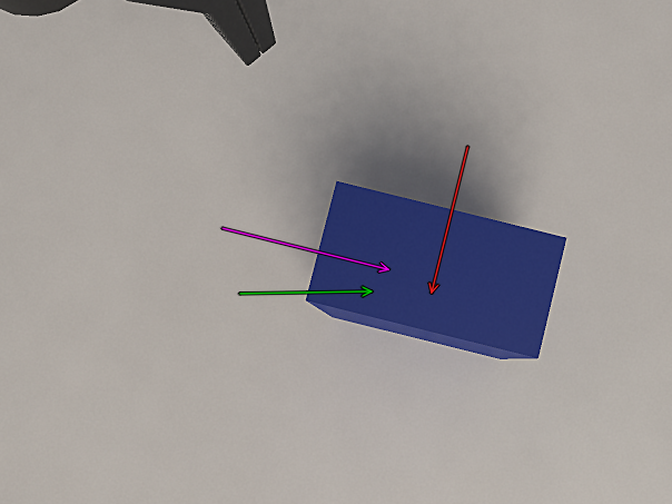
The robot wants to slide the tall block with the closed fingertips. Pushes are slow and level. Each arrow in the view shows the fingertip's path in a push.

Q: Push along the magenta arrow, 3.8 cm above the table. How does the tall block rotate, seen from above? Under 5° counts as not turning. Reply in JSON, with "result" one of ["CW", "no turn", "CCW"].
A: {"result": "no turn"}
